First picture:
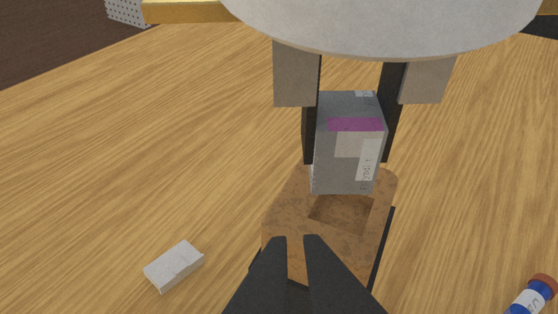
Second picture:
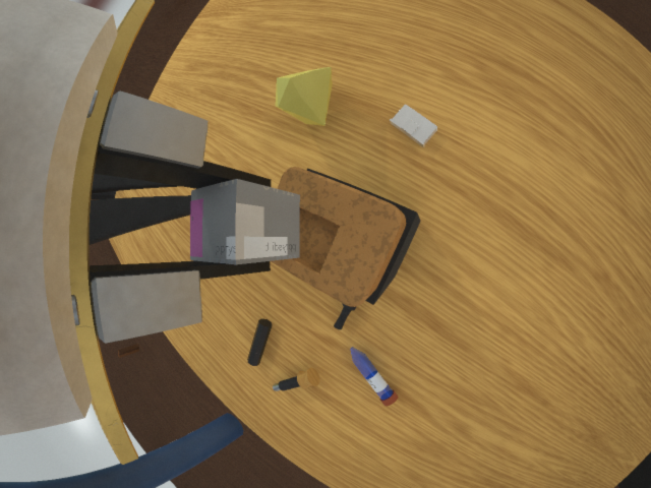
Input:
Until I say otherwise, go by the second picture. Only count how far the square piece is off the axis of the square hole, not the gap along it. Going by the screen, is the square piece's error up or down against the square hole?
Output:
The error is up on the screen.
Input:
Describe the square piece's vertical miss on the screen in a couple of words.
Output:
Too far up
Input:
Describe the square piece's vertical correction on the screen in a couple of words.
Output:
Move it down
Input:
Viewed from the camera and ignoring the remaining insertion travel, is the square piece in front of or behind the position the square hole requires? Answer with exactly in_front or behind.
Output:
behind
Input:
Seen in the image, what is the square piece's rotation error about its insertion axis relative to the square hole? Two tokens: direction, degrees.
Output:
anticlockwise 25
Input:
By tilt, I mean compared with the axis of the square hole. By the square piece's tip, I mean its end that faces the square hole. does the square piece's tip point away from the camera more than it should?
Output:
no
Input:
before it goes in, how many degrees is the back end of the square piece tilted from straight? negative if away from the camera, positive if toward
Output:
-5°
